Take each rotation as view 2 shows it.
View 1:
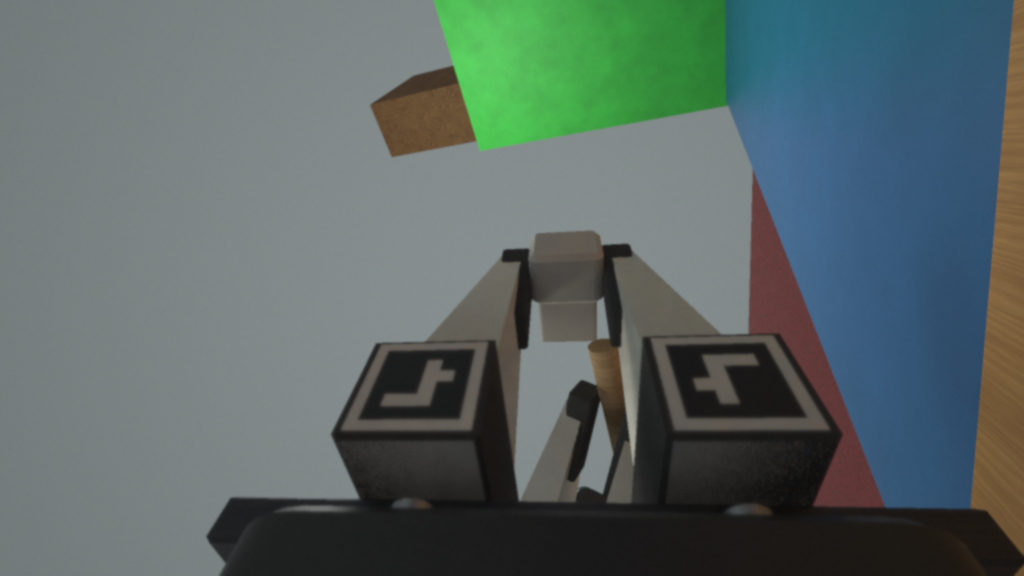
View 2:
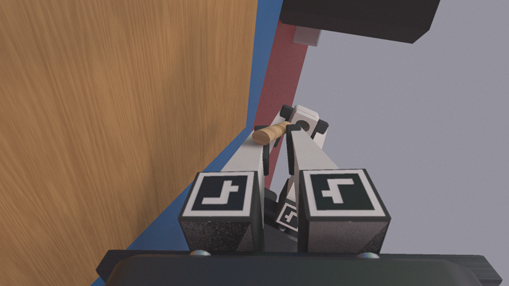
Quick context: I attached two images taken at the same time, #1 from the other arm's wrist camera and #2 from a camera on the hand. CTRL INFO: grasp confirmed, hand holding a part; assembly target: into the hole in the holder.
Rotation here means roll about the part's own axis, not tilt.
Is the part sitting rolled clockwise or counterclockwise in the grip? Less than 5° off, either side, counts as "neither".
Clockwise
